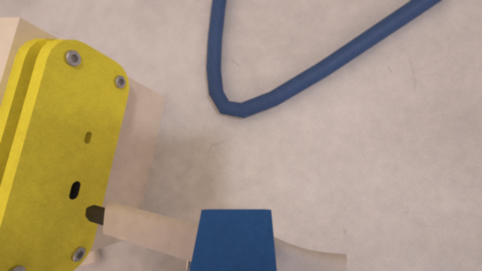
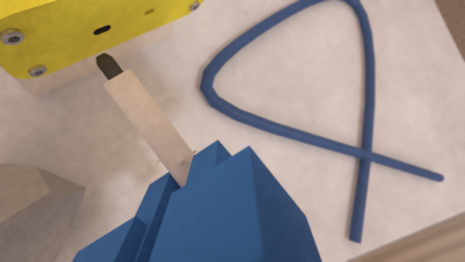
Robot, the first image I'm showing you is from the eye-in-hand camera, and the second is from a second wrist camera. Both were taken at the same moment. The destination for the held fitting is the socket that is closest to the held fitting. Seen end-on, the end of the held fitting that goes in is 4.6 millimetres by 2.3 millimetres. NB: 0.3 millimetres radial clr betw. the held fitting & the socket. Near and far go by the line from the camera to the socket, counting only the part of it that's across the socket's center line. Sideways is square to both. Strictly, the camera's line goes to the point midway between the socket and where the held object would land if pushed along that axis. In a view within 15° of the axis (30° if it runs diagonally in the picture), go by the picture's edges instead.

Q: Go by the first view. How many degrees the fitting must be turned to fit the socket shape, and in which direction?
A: 9° clockwise
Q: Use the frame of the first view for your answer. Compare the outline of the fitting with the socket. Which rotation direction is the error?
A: Counterclockwise
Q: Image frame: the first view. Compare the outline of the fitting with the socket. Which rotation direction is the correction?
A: Clockwise
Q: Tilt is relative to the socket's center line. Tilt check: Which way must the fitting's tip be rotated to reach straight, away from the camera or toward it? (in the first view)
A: The tip must be rotated 2° toward the camera.
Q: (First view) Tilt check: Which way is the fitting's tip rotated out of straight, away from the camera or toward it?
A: The tip is rotated 2° away from the camera.
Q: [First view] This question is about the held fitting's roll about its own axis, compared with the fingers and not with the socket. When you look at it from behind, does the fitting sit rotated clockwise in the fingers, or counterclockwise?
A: clockwise
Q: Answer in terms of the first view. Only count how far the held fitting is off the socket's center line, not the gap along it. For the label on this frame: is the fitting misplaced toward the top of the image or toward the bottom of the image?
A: Bottom
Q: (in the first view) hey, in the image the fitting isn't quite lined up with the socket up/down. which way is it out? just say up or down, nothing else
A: down
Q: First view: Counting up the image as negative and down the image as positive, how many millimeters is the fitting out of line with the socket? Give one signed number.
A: +4.4 mm
